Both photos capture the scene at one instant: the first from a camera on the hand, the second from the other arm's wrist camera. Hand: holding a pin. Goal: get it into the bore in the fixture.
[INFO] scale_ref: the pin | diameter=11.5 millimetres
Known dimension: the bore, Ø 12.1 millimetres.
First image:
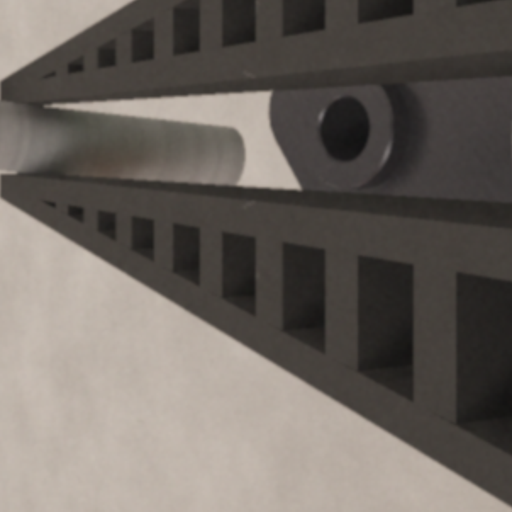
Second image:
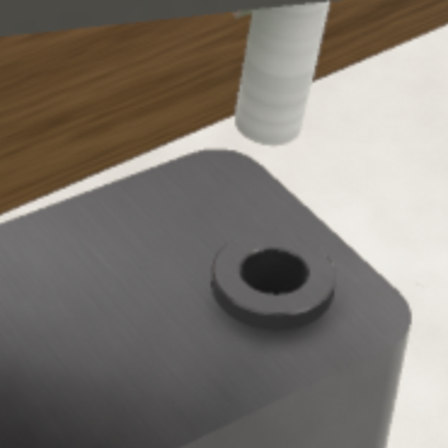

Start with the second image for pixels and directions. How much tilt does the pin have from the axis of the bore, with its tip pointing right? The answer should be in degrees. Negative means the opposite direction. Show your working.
Tip at [268, 123]
20 mm back along its center line: [286, 28]
If it were straight, that would be at [276, 21]
The difference has a component of 10.8 px right
At about 6.31 px/mm, that's 10.8 / 6.31 = 1.7 mm
Its rear end leans asin(1.7 / 20) = 5° that way, so its tip points left
So: -5
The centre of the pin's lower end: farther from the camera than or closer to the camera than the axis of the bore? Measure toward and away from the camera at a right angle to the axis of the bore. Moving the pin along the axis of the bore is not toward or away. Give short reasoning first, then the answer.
The second image: tip at [268, 123], bore at [273, 270]
The first image: tip at [226, 159], bore at [342, 128]
Let g be the gap along the axis, d the offset away from the second image's camera, and s the offset to the right in the second image
s ≈ -3.3 mm
In the second image it looks 24.7 mm out along the axis: 0.74 g + 0.67 d + 0.01 s = 24.7
In the first image it looks 6.0 mm across the axis (down is positive): 1.0 d + 0.05 s = 6.0
Solving: g = 27.8 mm, d = 6.2 mm
So: Farther
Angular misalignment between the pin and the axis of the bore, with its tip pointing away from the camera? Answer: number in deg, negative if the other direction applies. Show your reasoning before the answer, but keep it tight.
Tip at [268, 123]
20 mm back along its center line: [286, 28]
If it were straight, that would be at [276, 21]
The difference has a component of 4.7 px closer to the camera
At about 3.33 px/mm, that's 4.7 / 3.33 = 1.4 mm
Its rear end leans asin(1.4 / 20) = 4° that way, so its tip points farther from the camera
So: 4
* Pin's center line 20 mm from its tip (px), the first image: [120, 148]
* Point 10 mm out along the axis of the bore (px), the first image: [298, 127]
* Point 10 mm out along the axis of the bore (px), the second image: [277, 228]
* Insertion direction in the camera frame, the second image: [-0.01, 0.76, 0.65]
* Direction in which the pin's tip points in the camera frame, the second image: [-0.09, 0.70, 0.71]
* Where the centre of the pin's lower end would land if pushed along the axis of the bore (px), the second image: [257, 246]
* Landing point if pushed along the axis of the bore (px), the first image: [355, 162]
